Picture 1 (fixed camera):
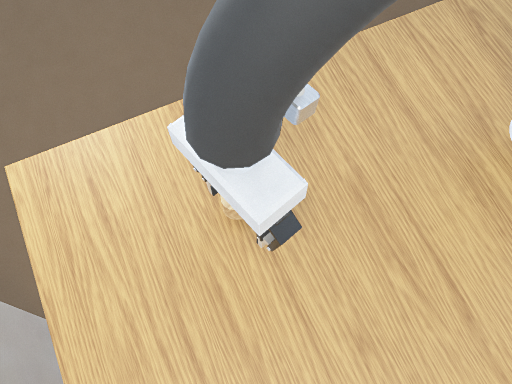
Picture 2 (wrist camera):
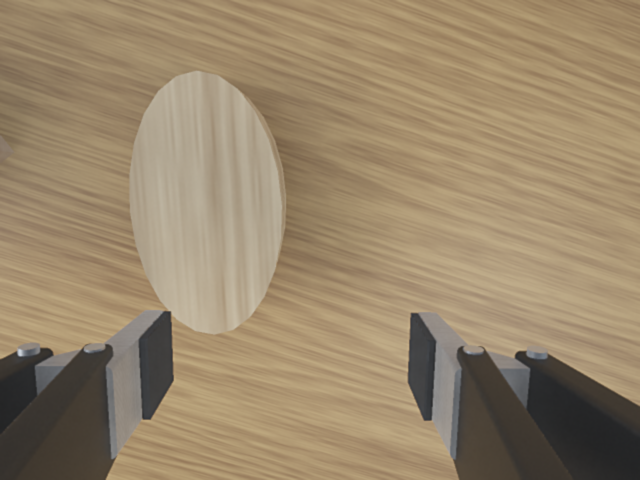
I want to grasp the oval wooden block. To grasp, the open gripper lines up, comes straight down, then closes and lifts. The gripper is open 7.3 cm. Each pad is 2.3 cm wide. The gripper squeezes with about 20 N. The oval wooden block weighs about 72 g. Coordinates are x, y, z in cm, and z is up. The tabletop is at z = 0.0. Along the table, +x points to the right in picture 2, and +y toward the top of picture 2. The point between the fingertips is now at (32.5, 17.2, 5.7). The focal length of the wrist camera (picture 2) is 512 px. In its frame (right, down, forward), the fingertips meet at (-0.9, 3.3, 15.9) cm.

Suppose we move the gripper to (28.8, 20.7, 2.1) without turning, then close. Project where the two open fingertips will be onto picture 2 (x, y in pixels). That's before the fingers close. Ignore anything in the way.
(93, 218) and (293, 220)

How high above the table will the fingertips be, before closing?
2.1 cm

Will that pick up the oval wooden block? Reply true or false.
true
